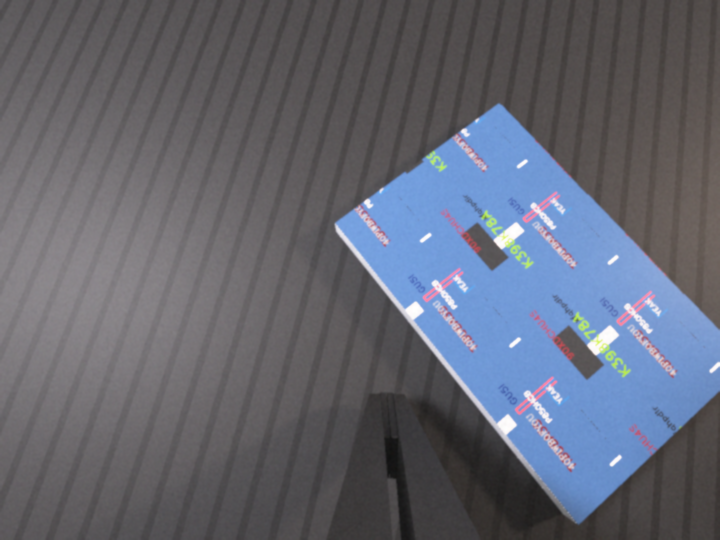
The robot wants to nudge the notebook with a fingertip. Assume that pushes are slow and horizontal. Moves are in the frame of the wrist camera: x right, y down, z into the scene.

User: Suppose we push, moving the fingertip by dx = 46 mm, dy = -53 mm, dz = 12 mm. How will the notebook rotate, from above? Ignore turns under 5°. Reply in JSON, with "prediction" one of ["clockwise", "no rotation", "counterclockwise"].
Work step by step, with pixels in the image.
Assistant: The push goes from (385, 410) to (495, 273).
In the image, it goes mostly up.
The center of mass is at (528, 292).
The push's line passes left of the center of mass.
Pushing up, left of the center of mass, turns it clockwise.
Answer: {"prediction": "clockwise"}
